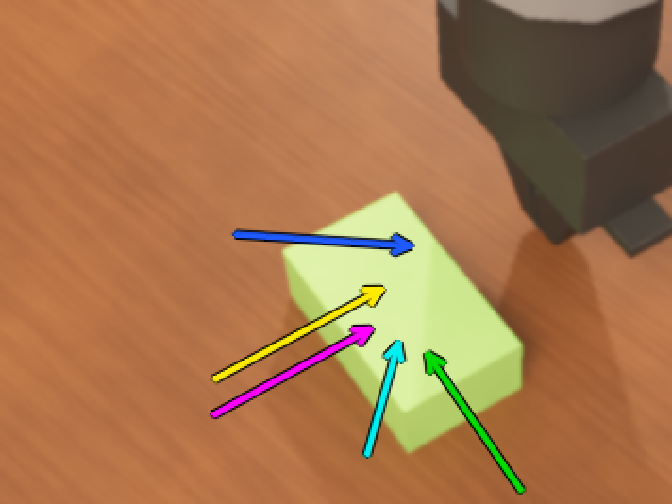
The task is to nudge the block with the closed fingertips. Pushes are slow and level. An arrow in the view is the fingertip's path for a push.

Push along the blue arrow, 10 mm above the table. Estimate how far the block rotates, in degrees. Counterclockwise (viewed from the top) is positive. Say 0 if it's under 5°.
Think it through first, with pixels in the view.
The push goes from [236, 234] to [409, 245].
In the view, it goes mostly right.
The center of mass is at [401, 318]. Projected to the push's height, it's at [402, 324].
The push's line passes above the center of mass.
Pushing right, above the center of mass, turns it clockwise.
Answer: -18
